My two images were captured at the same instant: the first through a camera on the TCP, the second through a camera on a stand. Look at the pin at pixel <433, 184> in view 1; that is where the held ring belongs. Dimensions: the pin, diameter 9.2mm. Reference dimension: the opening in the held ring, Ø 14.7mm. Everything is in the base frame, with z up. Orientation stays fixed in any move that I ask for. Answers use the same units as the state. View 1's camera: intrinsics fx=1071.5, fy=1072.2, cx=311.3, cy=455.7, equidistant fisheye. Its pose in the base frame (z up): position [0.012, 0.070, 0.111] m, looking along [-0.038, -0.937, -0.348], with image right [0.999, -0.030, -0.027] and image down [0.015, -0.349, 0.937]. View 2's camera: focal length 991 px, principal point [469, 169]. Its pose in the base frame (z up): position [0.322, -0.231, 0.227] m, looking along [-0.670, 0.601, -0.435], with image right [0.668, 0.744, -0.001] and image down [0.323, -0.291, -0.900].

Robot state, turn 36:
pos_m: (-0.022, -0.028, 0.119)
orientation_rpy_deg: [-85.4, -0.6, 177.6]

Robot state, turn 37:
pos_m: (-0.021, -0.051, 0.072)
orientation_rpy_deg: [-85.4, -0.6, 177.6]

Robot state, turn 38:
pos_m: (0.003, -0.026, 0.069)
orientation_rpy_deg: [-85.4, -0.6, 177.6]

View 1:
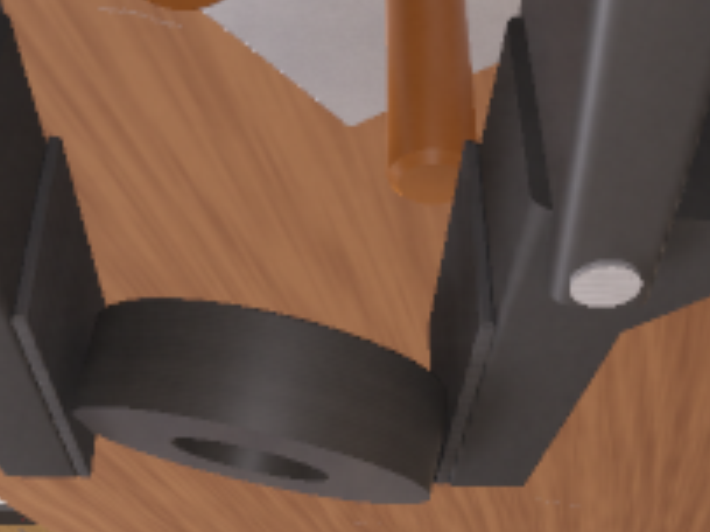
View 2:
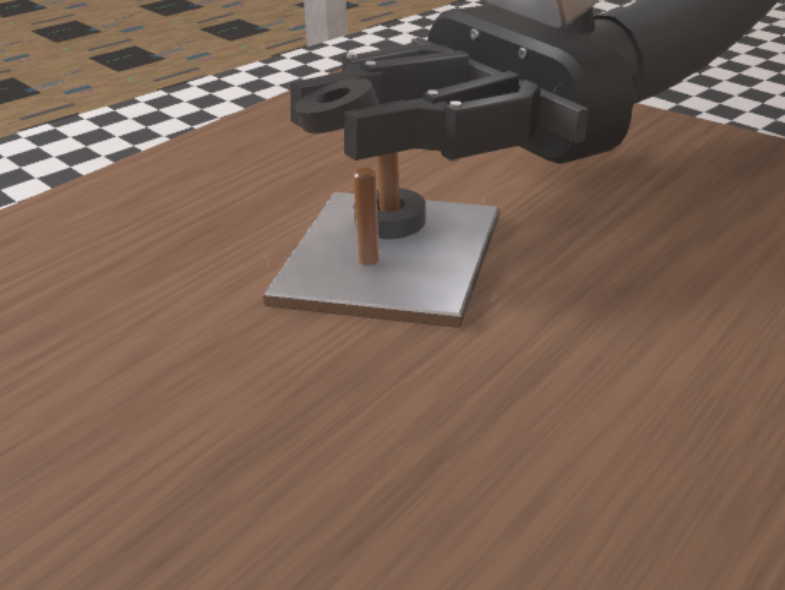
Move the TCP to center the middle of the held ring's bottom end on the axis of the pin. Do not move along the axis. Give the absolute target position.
(0.018, -0.026, 0.069)
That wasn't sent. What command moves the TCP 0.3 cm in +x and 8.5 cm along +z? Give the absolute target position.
(0.006, -0.026, 0.154)
